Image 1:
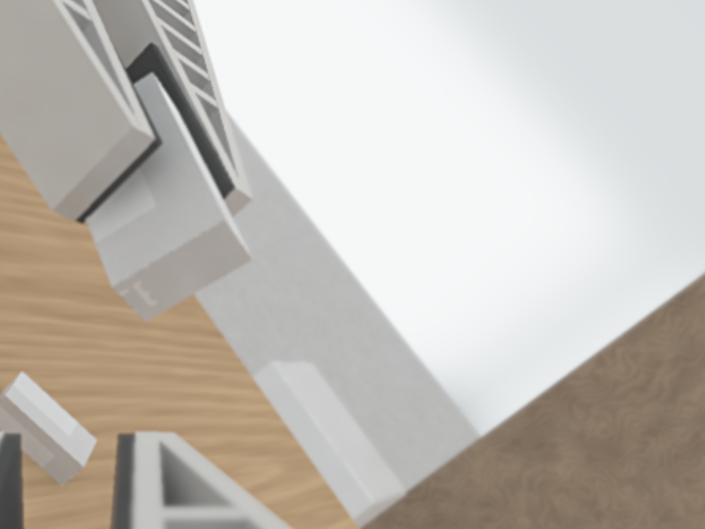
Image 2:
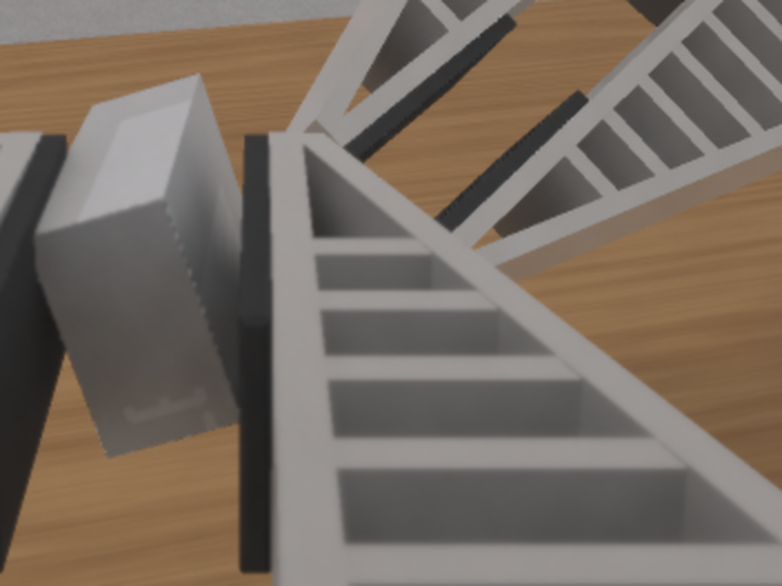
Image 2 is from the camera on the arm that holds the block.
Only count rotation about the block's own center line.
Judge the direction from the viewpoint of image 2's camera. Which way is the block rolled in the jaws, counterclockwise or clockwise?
Counterclockwise
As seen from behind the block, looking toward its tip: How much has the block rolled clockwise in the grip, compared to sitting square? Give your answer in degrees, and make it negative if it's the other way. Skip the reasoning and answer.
-18
